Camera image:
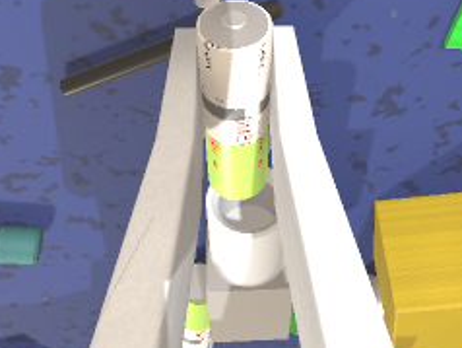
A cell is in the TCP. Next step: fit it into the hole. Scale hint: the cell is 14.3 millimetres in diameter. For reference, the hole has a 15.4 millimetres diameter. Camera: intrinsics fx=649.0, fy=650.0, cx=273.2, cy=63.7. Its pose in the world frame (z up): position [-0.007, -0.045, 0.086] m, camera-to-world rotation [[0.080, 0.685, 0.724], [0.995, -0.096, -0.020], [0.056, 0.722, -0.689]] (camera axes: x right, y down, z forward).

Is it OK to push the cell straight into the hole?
No. Move the cell 0.003 m right and 0.002 m towards the camera. Then slide it straight in.

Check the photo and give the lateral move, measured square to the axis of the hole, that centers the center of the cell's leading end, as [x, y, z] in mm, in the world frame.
[0.3, 2.6, 1.7]

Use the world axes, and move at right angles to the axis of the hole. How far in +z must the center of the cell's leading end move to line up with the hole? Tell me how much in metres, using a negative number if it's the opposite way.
0.002

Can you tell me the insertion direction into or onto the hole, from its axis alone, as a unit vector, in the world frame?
[0.99, -0.11, 0.00]

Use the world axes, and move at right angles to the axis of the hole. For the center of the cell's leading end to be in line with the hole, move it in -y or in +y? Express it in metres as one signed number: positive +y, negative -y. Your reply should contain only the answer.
0.003
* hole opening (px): [248, 199]
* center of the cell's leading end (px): [238, 175]
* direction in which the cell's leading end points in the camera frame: [-0.03, 0.69, 0.73]
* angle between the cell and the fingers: 90°
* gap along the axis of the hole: 0.008 m
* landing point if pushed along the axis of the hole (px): [238, 193]
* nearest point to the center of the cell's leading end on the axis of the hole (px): [249, 180]
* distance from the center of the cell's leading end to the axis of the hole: 0.003 m
